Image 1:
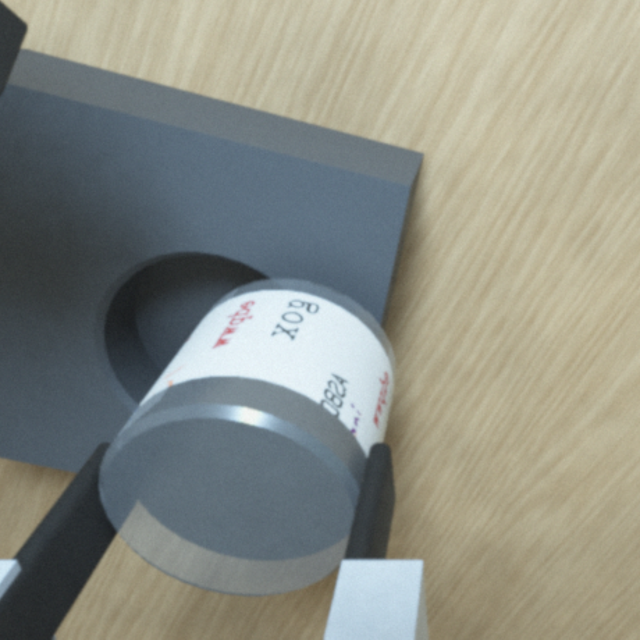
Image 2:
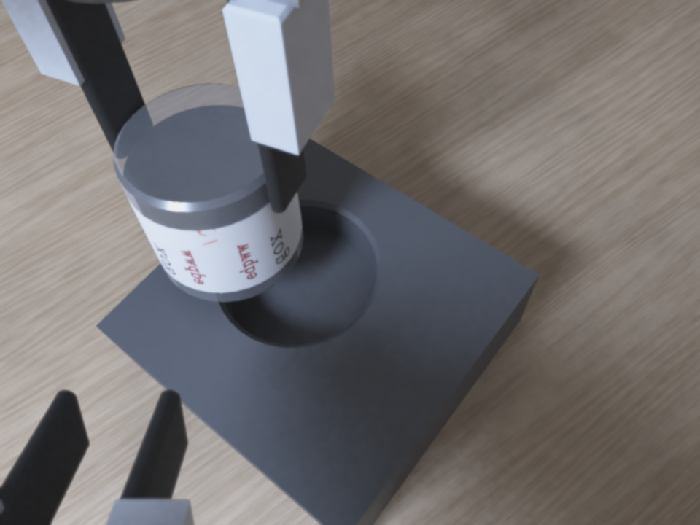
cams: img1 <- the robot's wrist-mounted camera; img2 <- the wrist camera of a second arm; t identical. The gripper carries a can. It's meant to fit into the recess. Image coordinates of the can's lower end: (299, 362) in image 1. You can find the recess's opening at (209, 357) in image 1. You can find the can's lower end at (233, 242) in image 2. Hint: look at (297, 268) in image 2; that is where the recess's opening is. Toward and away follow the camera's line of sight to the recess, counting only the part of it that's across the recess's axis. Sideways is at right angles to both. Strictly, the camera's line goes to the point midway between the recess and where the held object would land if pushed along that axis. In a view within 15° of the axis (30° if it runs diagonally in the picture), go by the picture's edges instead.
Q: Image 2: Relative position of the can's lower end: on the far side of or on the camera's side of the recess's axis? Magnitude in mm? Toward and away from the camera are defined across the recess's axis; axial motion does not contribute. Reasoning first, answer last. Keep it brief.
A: Image 2: leading end at (233, 242), recess at (297, 268)
Image 1: leading end at (299, 362), recess at (209, 357)
Let g be the gap along the axis, d the offset away from image 2's camera, and s the offset to the right in image 2
s ≈ -21.2 mm
In image 2 it looks 18.5 mm out along the axis: 0.5 g + 0.87 d + 0.07 s = 18.5
In image 1 it looks 21.8 mm across the axis (right is positive): 1.0 d - 0.07 s = 21.8
Solving: g = 4.6 mm, d = 20.3 mm
Answer: far side, 20.3 mm

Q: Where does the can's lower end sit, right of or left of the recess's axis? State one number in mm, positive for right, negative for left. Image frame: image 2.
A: -21.2

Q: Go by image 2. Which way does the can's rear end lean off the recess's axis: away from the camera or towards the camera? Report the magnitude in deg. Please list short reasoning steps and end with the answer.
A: Leading end at (233, 242)
50 mm back along its center line: (207, 161)
If it were straight, that would be at (200, 170)
The difference has a component of 6.0 px away from the camera
At about 2.17 px/mm, that's 6.0 / 2.17 = 2.8 mm
Its rear end leans asin(2.8 / 50) = 3° that way, so its leading end points towards the camera
Answer: away, 3°

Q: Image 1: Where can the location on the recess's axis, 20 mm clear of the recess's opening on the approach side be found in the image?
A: (183, 391)

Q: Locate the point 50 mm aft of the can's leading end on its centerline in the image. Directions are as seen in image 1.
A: (247, 478)

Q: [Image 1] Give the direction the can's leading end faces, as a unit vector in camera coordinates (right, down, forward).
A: [0.00, -0.49, 0.87]

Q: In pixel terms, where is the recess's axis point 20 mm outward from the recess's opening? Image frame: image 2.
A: (290, 244)

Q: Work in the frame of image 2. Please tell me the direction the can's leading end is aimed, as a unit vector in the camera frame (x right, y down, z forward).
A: [0.03, 0.55, 0.83]

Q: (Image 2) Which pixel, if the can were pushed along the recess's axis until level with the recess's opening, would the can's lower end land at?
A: (235, 248)

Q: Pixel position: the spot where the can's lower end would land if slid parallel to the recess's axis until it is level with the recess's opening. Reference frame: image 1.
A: (303, 354)
